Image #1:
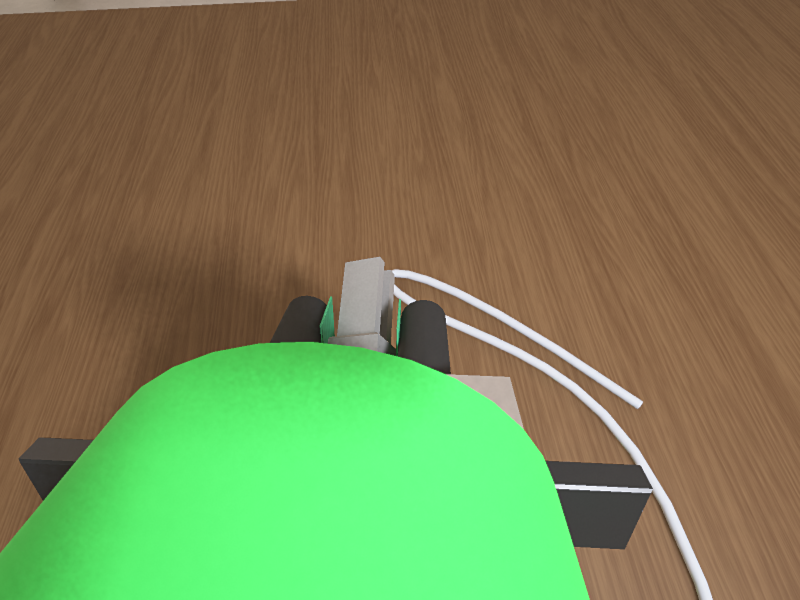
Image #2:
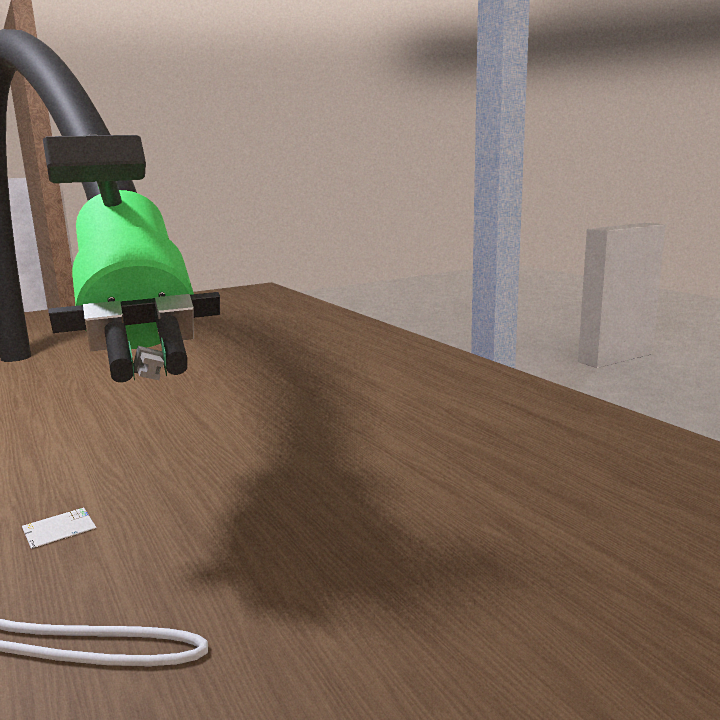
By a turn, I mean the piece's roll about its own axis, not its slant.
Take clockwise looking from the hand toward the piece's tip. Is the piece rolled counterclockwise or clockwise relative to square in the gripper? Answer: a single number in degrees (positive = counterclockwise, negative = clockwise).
21

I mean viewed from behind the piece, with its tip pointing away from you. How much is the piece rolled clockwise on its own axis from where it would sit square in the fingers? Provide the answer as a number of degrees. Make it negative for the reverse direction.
-21

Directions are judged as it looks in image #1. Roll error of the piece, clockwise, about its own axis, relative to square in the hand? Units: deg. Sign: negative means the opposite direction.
-21

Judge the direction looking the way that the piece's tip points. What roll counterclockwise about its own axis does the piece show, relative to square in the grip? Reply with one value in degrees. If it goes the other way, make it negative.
21

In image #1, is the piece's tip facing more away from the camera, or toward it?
away
